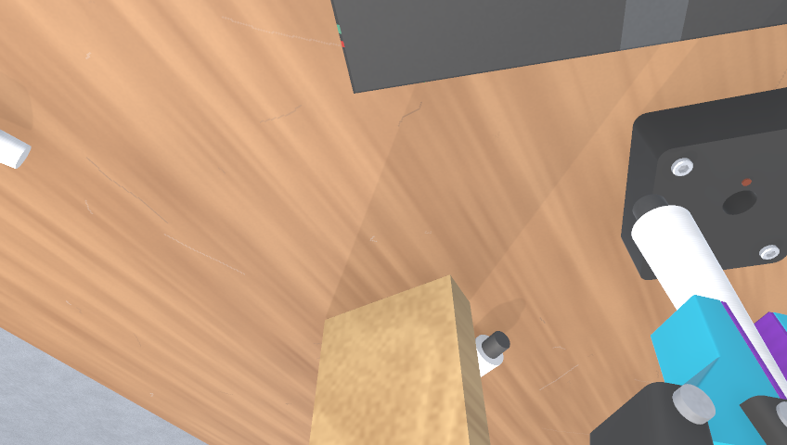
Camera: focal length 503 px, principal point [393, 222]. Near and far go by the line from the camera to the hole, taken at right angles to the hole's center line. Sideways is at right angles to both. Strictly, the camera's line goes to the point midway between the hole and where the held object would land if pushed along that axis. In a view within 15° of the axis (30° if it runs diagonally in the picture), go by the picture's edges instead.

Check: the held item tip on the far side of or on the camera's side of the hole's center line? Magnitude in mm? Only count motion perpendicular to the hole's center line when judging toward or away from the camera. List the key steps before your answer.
Tip at [648, 205], hole at [739, 202]
Gap along the axis ≈ 7.7 mm
Pushed straight in, it lands at [636, 185]
Its miss has a component of 64.9 px towards the camera
Scale that way ≈ 2.86 px/mm
Offset = 64.9 / 2.86 = 22.7 mm
Final answer: camera's side, 22.7 mm
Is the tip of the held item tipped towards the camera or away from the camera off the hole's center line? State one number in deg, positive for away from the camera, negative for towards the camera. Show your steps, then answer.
If it were straight, the held item would be seen about 47° from end-on
It's seen about 47° from end-on
Its tail end leans 47 - 47 = 0°
Final answer: 0
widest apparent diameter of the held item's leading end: 35 px
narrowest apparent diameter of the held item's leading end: 22 px
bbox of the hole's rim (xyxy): [722, 190, 757, 214]
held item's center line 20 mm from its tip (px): [686, 269]
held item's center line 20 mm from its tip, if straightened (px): [686, 269]
